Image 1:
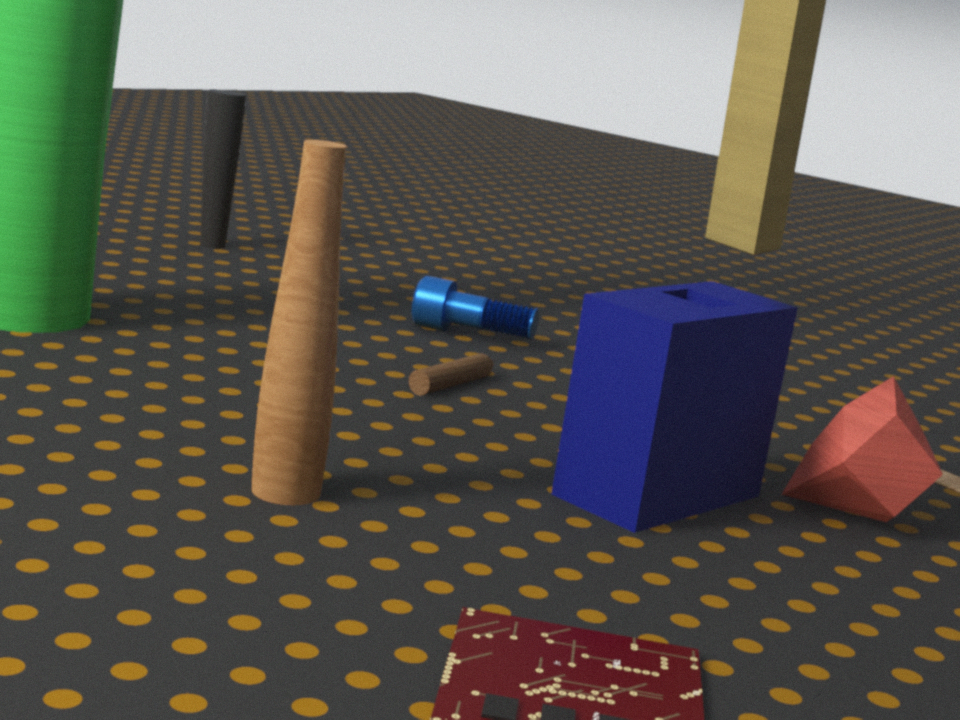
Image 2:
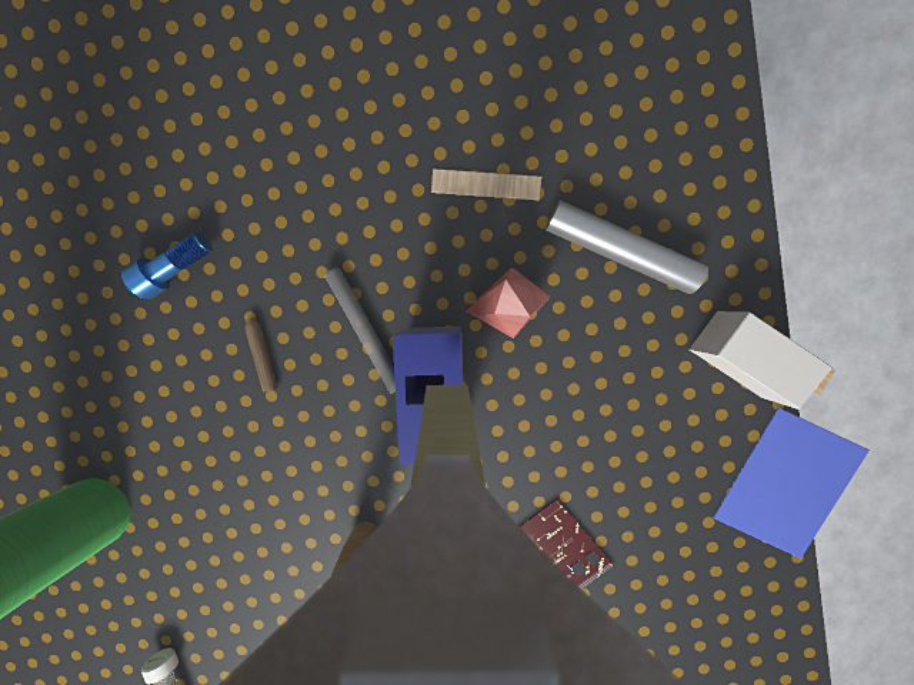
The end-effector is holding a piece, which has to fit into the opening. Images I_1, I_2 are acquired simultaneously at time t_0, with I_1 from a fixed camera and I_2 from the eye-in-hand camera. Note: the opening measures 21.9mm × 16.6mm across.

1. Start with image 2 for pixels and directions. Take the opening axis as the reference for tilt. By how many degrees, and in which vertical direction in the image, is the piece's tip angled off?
5° up
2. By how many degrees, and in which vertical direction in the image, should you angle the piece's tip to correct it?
5° down
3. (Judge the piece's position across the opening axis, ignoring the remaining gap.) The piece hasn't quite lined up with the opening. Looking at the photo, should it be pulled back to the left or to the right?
It should be pulled back to the left.
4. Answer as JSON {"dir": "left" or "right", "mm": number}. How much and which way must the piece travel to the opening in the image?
{"dir": "left", "mm": 13.6}
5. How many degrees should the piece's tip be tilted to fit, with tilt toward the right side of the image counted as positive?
3°
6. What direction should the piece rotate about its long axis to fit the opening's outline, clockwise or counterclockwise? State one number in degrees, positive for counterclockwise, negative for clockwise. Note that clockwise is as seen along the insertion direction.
2
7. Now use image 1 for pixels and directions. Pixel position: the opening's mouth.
(699, 298)
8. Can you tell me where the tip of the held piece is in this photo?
(742, 245)
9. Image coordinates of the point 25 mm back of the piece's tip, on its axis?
(755, 173)
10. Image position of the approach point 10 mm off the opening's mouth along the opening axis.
(704, 270)
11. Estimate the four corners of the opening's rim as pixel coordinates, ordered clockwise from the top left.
(660, 291), (688, 288), (738, 304), (710, 307)
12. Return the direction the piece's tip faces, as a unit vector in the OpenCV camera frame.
[-0.10, 0.93, 0.36]
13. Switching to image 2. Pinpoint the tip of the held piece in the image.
(447, 398)
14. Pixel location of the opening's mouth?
(424, 389)
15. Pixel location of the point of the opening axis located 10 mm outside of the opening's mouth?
(422, 393)
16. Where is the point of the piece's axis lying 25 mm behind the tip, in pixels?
(447, 416)
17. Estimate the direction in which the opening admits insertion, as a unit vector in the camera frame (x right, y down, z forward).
[0.04, -0.13, 0.99]
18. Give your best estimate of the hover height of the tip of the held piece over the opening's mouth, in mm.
22.2
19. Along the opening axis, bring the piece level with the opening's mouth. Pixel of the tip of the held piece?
(449, 390)
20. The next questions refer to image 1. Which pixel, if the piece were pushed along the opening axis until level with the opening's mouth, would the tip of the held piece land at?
(730, 308)
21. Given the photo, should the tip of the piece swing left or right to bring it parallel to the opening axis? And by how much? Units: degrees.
1° left
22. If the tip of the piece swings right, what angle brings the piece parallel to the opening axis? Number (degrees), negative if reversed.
-1
